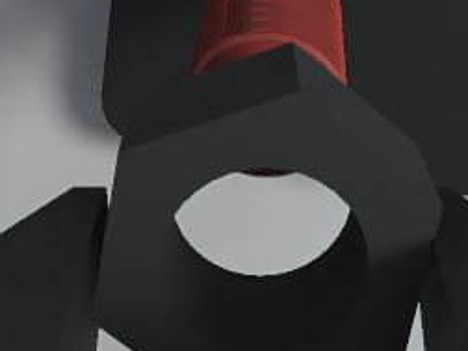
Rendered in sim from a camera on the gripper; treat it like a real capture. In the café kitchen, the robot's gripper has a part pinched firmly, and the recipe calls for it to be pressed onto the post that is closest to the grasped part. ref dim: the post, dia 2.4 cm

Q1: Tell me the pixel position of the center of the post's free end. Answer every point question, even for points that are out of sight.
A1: [265, 109]
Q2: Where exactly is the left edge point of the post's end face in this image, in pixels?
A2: [189, 103]
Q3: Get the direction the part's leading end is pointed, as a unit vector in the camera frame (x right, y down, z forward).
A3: [-0.02, -0.29, 0.96]
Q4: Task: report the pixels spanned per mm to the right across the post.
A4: 7.1
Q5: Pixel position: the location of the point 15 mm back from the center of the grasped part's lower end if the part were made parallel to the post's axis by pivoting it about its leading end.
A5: [256, 257]
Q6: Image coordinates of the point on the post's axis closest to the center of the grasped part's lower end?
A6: [263, 142]
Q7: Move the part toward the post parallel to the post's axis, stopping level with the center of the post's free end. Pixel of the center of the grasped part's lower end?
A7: [263, 159]
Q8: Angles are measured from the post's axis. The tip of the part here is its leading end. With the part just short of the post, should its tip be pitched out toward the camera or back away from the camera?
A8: Out toward the camera
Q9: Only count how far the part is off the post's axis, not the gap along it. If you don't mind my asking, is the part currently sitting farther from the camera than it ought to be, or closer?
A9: farther
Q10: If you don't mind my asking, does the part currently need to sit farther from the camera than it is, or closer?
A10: closer
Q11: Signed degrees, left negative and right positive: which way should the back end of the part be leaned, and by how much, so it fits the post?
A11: -3°
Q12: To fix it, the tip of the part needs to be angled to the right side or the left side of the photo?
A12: It needs to be angled to the right side.
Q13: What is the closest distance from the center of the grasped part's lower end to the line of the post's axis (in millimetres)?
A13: 8 mm
